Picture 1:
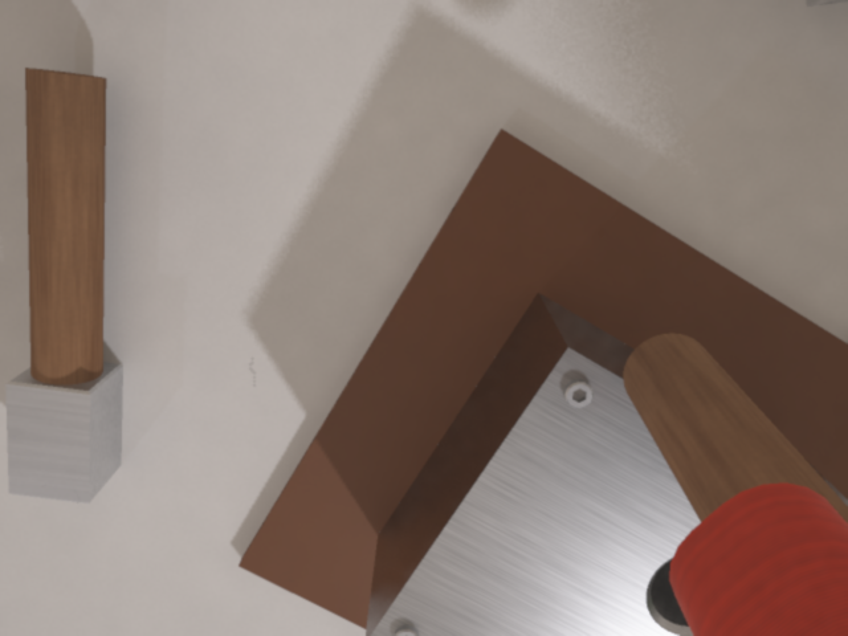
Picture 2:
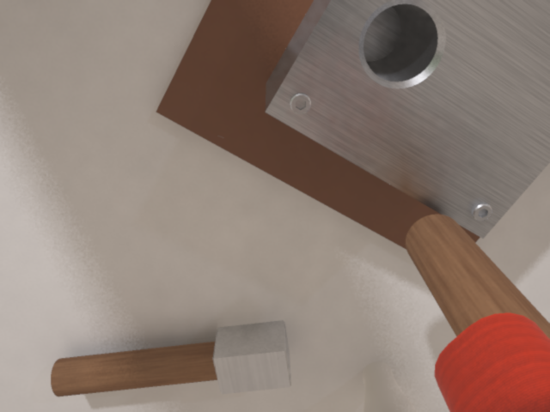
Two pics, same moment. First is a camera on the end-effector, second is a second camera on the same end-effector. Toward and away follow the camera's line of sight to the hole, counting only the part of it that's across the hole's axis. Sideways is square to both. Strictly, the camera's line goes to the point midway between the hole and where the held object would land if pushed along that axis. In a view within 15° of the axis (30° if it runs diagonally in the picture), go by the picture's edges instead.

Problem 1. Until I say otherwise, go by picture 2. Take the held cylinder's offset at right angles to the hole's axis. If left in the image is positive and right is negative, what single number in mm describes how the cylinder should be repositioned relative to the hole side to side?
+11 mm
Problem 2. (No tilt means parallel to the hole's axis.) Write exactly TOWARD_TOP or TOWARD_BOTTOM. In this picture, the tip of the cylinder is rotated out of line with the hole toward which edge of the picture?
TOWARD_BOTTOM
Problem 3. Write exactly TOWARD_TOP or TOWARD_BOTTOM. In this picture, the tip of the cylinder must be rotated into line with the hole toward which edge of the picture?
TOWARD_TOP
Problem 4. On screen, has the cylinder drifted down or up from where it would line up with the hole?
Down
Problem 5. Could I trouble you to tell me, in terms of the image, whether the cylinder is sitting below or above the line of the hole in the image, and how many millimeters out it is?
Below, 43 mm
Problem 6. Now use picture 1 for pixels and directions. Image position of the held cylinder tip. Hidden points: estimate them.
(666, 373)
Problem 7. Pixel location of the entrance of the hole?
(697, 594)
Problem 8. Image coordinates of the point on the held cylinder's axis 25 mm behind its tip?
(731, 463)
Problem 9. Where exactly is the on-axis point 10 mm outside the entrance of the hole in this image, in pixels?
(718, 634)
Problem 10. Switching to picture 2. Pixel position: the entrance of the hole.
(402, 44)
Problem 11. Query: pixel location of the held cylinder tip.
(433, 240)
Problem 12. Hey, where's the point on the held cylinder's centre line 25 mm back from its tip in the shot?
(476, 298)
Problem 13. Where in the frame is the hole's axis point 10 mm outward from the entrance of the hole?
(415, 50)
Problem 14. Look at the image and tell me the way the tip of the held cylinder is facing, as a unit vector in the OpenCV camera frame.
[0.00, -0.35, 0.94]
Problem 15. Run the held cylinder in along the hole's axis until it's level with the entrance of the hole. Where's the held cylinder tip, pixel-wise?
(427, 230)
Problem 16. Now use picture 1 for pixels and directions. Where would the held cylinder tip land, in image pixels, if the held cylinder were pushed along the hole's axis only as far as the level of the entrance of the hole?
(656, 362)
